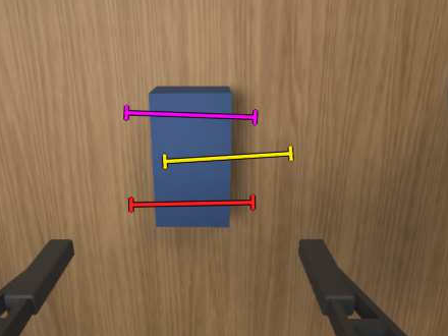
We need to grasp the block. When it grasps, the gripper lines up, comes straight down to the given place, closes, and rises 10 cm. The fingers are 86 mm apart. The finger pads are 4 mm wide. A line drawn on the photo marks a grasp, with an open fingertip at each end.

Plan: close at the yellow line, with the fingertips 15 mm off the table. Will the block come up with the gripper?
No
